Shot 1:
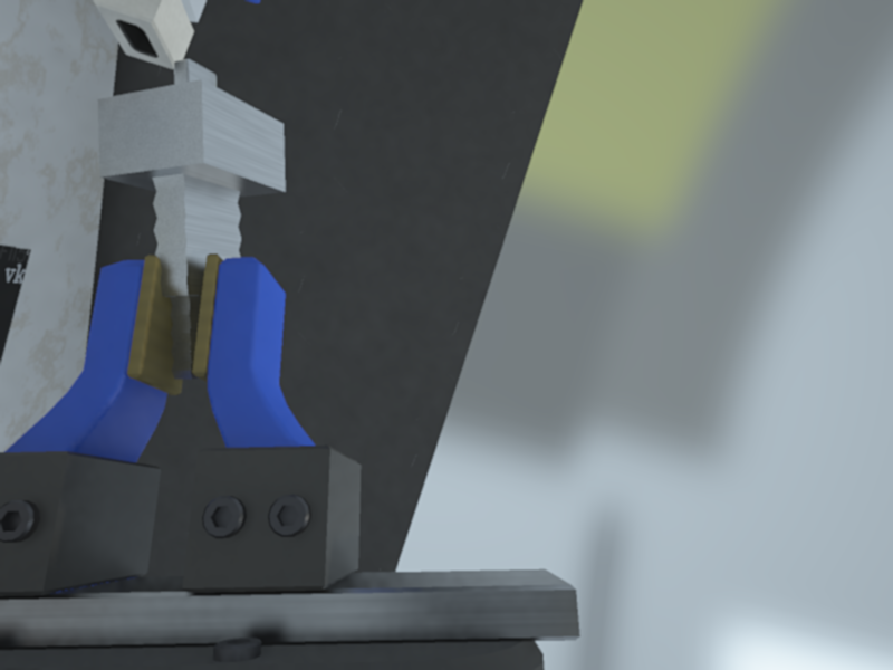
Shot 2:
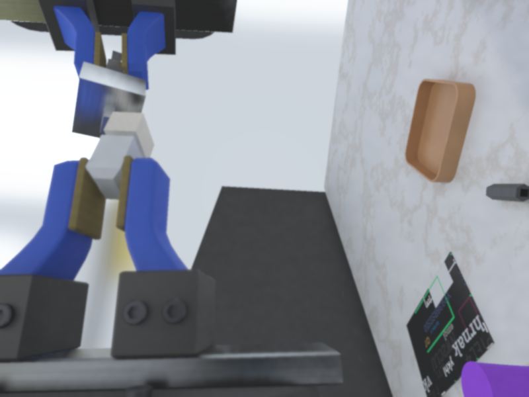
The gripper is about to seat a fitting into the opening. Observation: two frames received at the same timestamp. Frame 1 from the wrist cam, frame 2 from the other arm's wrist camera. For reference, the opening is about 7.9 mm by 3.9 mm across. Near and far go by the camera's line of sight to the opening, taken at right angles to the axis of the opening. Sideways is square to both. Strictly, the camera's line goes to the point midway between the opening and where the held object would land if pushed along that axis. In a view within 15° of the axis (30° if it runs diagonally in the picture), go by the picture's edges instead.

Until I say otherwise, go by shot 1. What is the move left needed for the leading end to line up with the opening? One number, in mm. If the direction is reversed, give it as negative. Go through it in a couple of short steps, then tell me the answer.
Leading end at (195, 68), opening at (137, 39)
Gap along the axis ≈ 1.3 mm
Pushed straight in, it lands at (198, 61)
Its miss has a component of 65.0 px right
Scale that way ≈ 7.25 px/mm
Offset = 65.0 / 7.25 = 9.0 mm
=> 9.0

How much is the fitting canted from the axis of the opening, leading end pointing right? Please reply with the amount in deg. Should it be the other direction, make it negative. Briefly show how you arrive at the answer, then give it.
Leading end at (195, 68)
30 mm back along its center line: (200, 251)
If it were straight, that would be at (130, 236)
The difference has a component of 71.3 px right
At about 6.98 px/mm, that's 71.3 / 6.98 = 10.2 mm
Its rear end leans asin(10.2 / 30) = 20° that way, so its leading end points left
=> -20

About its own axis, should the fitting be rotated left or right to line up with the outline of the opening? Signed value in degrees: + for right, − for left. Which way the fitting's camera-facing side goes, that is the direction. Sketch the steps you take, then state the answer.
Across its leading end, its midline runs from (188, 69) to (203, 66)
Matched to the opening, that would run from (186, 68) to (205, 68)
So it's rolled about 26° left
=> 26

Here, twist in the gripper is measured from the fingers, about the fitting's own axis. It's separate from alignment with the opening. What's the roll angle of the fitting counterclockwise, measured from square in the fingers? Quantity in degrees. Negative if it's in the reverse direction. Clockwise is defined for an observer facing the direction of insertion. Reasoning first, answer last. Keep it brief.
Across its leading end, its midline runs from (188, 69) to (203, 66)
Square in the fingers, that would run from (186, 68) to (204, 68)
So it's rolled about 18° counterclockwise
=> 18
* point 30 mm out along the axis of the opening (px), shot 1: (67, 208)
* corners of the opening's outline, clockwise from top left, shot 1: (115, 19), (141, 27), (158, 58), (134, 50)
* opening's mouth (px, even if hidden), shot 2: (134, 128)
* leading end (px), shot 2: (106, 126)
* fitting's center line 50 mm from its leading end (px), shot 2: (115, 62)
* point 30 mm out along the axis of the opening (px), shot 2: (158, 71)
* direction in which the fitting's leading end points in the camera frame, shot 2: [0.25, 0.66, -0.71]
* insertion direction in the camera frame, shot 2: [-0.06, 0.79, -0.61]
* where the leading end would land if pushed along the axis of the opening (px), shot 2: (105, 128)

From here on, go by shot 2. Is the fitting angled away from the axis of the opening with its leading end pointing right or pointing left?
right

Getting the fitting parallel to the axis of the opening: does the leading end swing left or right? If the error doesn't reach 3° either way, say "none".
left
